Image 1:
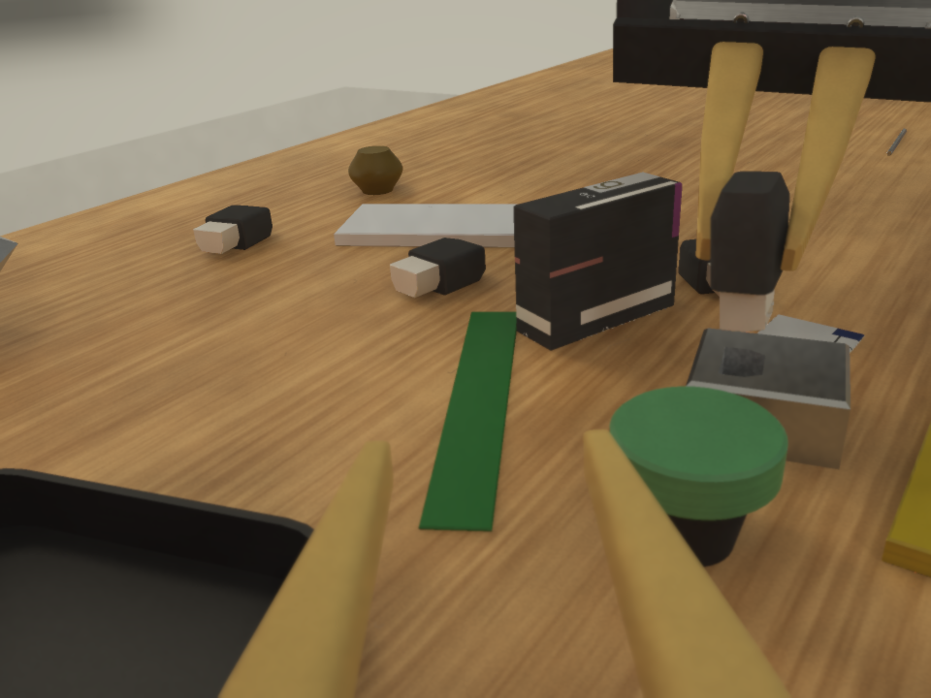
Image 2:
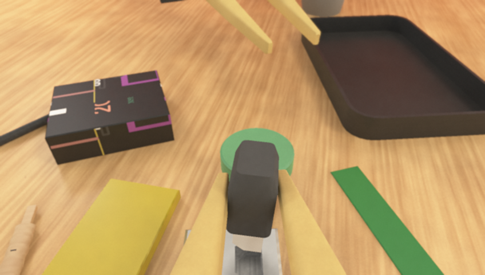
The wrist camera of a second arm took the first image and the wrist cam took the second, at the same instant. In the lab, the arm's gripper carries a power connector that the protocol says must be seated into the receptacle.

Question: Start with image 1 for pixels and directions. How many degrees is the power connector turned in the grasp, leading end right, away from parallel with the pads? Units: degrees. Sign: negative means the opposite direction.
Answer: 7

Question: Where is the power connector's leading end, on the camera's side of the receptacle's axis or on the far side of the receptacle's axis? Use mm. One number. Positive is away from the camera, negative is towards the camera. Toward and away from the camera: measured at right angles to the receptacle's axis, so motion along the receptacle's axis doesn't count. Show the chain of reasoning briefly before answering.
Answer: Image 1: leading end at [747, 318], receptacle at [742, 362]
Image 2: leading end at [248, 232], receptacle at [248, 258]
Let g be the gap along the axis, d the offset away from image 1's camera, and s the offset to the right in image 1
s ≈ 0.0 mm
In image 1 it looks 11.7 mm out along the axis: 0.89 g + 0.46 d = 11.7
In image 2 it looks 9.4 mm out along the axis: 0.52 g - 0.85 d - 0.06 s = 9.4
Solving: g = 14.3 mm, d = -2.3 mm
=> -2.3

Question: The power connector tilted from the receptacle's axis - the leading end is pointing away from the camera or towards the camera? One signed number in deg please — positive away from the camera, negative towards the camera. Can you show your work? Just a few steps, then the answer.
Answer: Leading end at [747, 318]
30 mm back along its center line: [750, 209]
If it were straight, that would be at [760, 208]
The difference has a component of 1.4 px towards the camera
At about 1.24 px/mm, that's 1.4 / 1.24 = 1.1 mm
Its back end leans asin(1.1 / 30) = 2° that way, so its leading end points away from the camera
=> 2

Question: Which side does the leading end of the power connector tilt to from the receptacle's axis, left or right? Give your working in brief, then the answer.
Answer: Leading end at [747, 318]
30 mm back along its center line: [750, 209]
If it were straight, that would be at [760, 208]
The difference has a component of 9.4 px left
At about 4.28 px/mm, that's 9.4 / 4.28 = 2.2 mm
Its back end leans asin(2.2 / 30) = 4° that way, so its leading end points right
=> right

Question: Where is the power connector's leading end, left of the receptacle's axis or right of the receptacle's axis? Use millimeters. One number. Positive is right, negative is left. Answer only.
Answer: 0.0

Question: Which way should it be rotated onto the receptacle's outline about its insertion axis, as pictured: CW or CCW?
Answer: CCW
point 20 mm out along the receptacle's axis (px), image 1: [750, 295]
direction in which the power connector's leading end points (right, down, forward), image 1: [0.14, 0.87, 0.47]
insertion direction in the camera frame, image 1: [0.06, 0.89, 0.46]
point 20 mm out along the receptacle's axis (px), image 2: [248, 228]
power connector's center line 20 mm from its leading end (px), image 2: [252, 195]
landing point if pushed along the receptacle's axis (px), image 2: [248, 253]
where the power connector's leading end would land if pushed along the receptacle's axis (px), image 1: [742, 366]

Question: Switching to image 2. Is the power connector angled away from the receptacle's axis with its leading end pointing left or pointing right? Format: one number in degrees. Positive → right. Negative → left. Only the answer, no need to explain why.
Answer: -4

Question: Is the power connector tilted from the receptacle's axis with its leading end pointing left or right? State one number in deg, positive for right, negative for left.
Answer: -4
